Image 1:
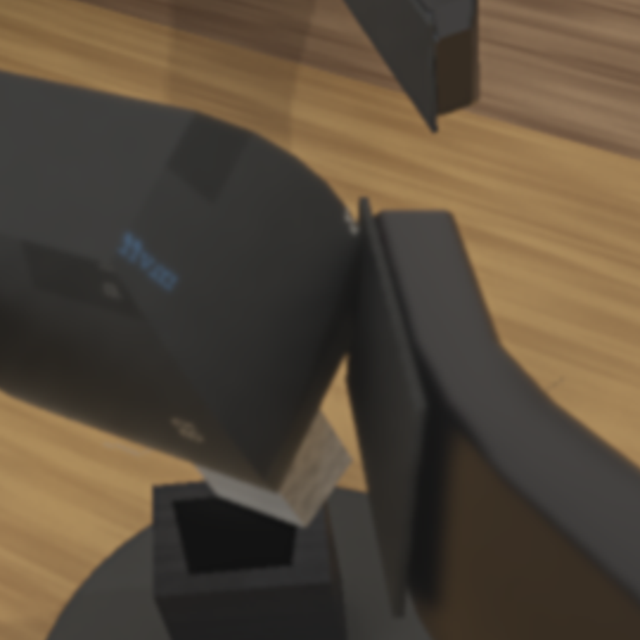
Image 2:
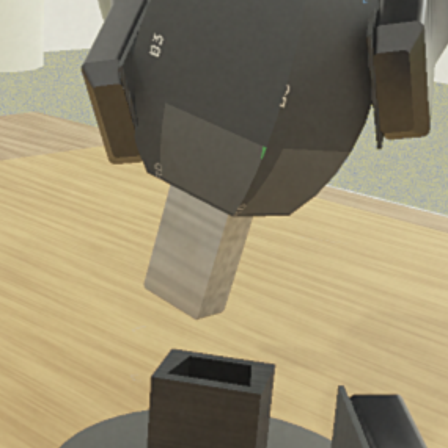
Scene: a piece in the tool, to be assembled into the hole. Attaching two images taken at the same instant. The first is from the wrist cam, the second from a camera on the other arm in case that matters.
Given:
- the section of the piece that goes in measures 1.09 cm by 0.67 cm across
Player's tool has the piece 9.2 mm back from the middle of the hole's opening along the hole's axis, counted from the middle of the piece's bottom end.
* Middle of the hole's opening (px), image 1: (238, 531)
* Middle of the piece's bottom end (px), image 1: (280, 478)
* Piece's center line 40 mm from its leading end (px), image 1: (85, 212)
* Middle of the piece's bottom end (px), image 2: (185, 302)
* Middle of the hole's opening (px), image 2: (214, 370)
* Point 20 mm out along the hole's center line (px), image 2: (225, 230)
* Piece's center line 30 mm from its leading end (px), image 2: (249, 82)
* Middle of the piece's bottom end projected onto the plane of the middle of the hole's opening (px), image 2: (181, 364)
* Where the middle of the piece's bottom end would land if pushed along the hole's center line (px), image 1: (292, 530)
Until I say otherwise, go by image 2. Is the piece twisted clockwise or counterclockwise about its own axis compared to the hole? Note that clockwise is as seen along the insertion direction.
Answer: Clockwise
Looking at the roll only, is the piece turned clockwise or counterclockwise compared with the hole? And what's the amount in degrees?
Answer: Clockwise, 30.8°
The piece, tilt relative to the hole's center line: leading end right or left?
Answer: Left
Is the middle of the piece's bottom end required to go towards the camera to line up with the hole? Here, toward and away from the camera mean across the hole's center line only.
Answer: Yes
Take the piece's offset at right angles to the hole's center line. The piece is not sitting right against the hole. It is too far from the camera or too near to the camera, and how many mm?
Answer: Too far from the camera, by 1.3 mm.
